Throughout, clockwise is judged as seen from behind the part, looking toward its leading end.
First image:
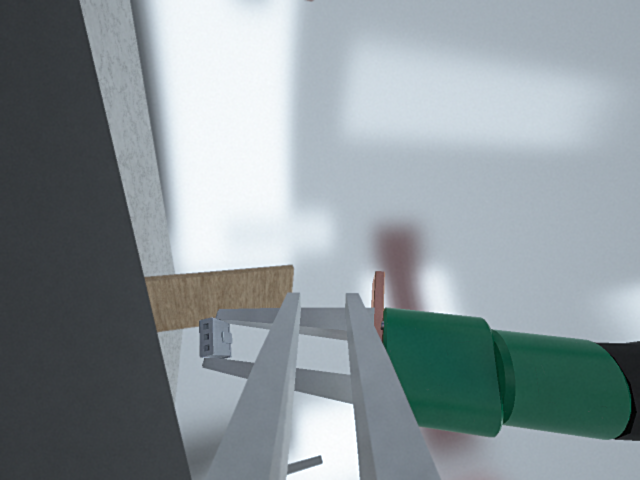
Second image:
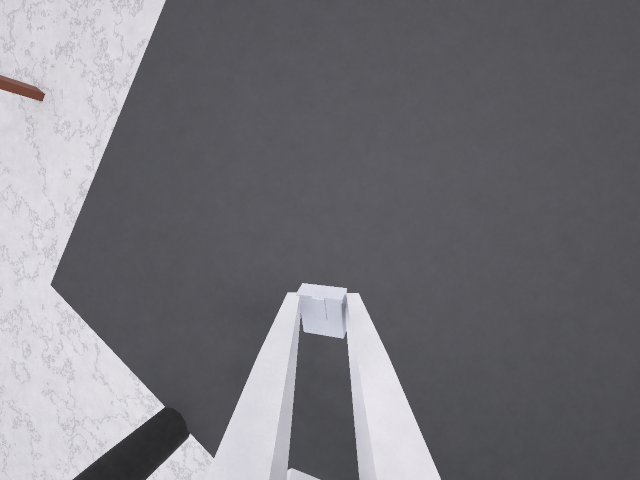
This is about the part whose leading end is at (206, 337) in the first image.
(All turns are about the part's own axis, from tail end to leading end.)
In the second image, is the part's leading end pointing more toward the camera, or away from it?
away
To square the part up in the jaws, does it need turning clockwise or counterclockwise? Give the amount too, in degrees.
18° counterclockwise
